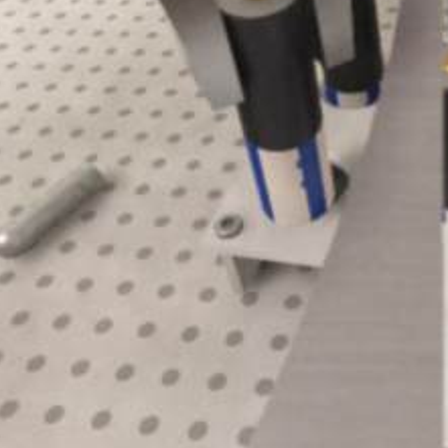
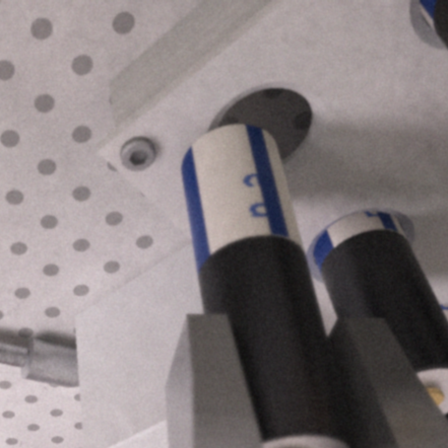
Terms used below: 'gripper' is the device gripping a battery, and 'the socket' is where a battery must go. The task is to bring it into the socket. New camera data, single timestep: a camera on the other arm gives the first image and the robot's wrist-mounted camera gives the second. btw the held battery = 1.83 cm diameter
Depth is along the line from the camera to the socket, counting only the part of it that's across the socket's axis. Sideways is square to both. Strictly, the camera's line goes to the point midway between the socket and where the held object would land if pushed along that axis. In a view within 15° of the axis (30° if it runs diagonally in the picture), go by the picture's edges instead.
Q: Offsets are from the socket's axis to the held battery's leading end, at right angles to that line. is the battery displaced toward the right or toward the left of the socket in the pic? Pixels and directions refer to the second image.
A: toward the left
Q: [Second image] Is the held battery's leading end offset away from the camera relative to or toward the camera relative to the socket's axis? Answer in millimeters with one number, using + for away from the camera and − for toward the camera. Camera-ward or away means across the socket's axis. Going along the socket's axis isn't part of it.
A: 1.2
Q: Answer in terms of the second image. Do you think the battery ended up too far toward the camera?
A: No
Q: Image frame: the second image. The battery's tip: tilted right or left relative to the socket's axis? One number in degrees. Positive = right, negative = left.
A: 4
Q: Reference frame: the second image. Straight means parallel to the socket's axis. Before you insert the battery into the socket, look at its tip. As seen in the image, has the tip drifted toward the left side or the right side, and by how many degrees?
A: The right side, 4 degrees
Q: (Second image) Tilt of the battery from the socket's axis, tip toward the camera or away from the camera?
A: Toward
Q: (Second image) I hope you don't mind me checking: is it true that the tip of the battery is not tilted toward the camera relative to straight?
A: No
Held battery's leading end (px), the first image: (297, 197)
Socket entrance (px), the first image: (312, 179)
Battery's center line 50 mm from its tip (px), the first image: (268, 48)
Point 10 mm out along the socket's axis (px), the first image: (306, 151)
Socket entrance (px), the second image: (264, 137)
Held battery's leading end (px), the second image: (228, 161)
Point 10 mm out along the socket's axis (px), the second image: (276, 168)
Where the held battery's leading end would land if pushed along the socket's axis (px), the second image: (227, 158)
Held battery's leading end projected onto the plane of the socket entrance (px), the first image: (298, 200)
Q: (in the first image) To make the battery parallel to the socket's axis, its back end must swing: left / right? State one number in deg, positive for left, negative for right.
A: 1
